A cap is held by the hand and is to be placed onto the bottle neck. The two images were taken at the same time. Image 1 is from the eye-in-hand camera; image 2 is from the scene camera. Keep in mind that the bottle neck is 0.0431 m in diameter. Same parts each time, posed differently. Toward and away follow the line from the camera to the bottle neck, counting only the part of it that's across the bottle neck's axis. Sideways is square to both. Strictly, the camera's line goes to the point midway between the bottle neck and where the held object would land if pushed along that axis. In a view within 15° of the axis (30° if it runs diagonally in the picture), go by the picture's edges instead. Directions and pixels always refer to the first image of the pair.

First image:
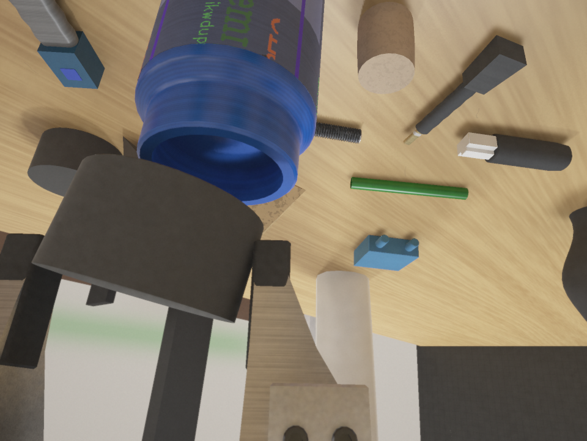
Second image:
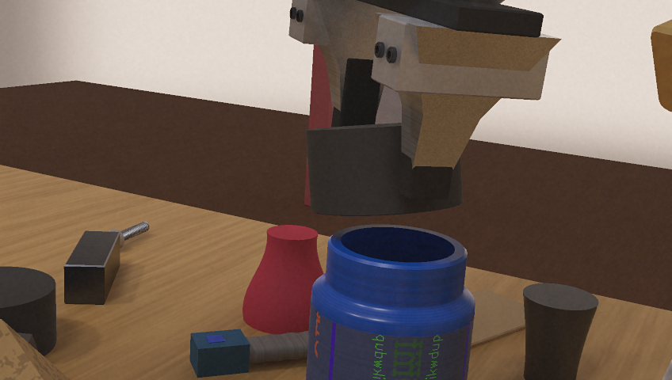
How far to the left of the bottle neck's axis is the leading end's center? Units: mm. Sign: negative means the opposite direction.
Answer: +9
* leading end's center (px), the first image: (177, 202)
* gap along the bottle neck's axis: 9 mm

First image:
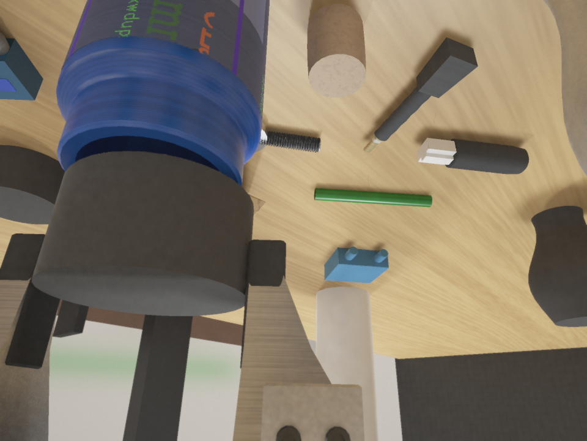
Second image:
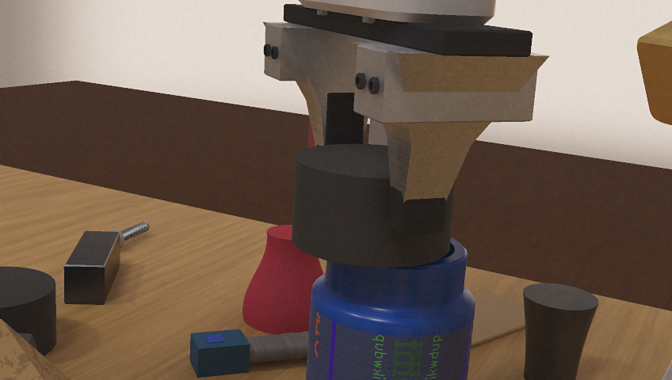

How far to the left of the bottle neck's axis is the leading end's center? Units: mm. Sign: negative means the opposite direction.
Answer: -3
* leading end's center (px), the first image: (164, 202)
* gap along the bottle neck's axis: 1 mm

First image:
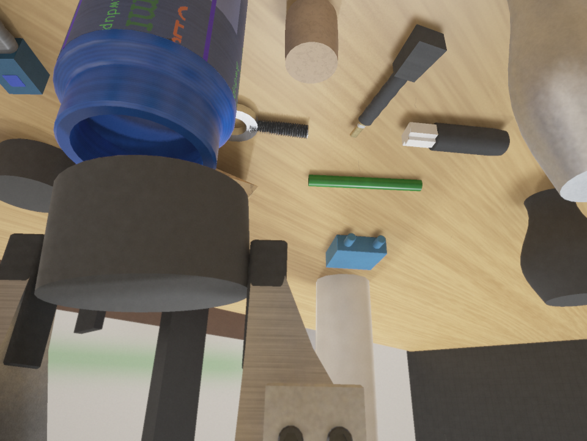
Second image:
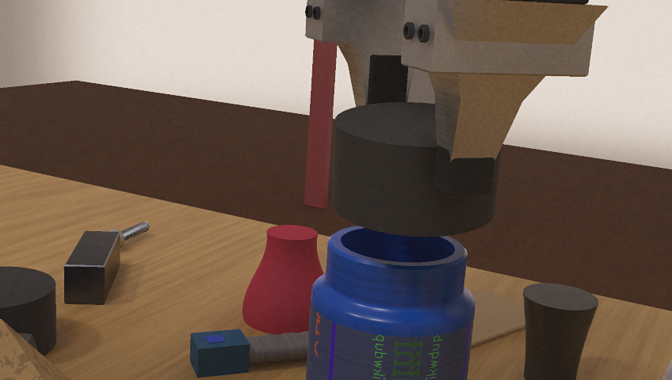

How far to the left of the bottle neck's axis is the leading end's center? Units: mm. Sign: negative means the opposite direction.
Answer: -7
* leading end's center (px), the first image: (157, 201)
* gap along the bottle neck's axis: 14 mm

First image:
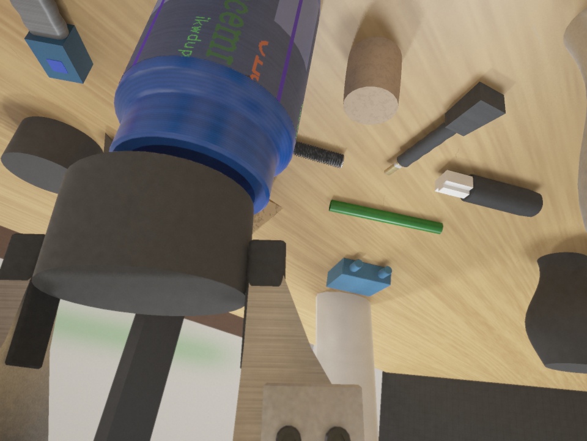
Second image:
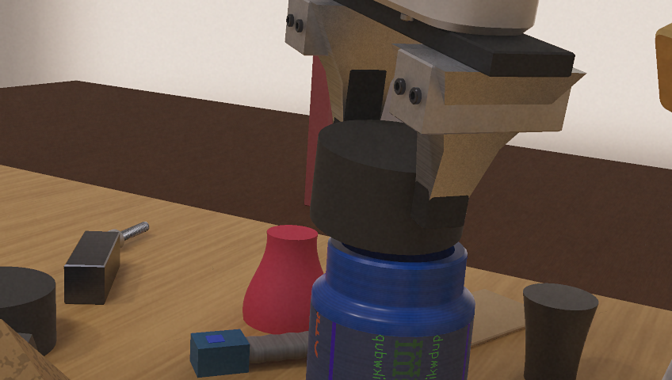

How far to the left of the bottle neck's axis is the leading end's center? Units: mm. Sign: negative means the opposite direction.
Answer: +5
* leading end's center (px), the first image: (164, 202)
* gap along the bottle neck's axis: 6 mm
